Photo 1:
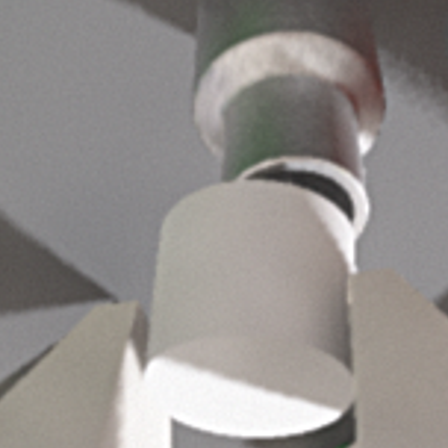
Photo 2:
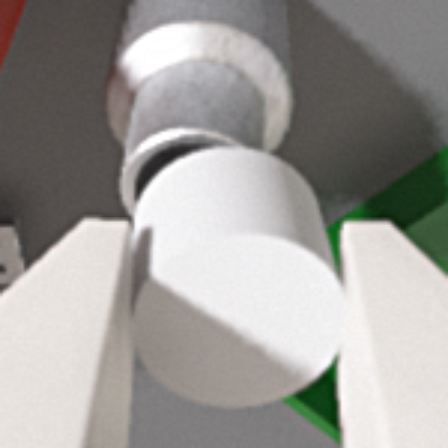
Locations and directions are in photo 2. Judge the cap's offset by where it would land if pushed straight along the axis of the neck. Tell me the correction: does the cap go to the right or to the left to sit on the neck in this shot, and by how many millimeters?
To the left, 4.5 millimeters
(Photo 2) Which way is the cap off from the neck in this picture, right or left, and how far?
Right, 4.5 mm
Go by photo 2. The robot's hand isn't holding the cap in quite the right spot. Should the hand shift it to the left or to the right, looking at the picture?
It should shift it to the left.
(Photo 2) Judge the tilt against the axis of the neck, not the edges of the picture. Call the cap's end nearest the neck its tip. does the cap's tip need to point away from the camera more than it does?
no
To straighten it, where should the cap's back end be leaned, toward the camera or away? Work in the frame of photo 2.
It should be leaned away from the camera.
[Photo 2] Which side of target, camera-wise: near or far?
Far.
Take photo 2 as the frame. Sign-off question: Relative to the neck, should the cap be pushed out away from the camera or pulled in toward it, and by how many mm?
In toward the camera, 1.7 mm
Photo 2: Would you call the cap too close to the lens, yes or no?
No
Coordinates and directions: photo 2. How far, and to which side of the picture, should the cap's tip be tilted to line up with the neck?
4° to the right
